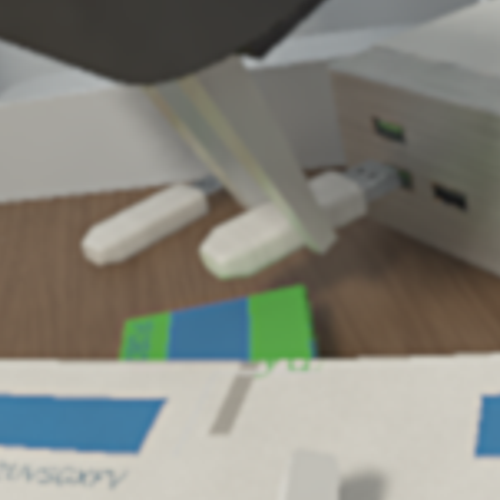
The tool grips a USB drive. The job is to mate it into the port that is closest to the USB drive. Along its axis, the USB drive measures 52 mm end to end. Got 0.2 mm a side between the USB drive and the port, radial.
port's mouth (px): [397, 176]
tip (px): [386, 171]
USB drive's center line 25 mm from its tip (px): [305, 213]
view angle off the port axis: 58°
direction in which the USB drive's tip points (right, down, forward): [0.76, -0.41, 0.50]
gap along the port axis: 3.1 mm
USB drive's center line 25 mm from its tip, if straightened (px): [307, 210]
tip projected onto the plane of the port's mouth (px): [395, 167]

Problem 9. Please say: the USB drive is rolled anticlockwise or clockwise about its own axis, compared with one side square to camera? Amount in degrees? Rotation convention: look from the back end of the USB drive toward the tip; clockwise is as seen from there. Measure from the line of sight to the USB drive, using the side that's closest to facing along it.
Unclear from this view: somewhere between 43° clockwise and 11° clockwise. A closer look or another angle would help.

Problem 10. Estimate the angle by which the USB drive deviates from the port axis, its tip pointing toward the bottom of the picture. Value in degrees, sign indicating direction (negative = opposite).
-1

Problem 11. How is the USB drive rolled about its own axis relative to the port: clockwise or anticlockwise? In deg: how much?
Can't tell exactly from this view: probably between 26° clockwise and 7° anticlockwise. I'd look again from closer, or from another side.
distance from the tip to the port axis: 2.7 mm
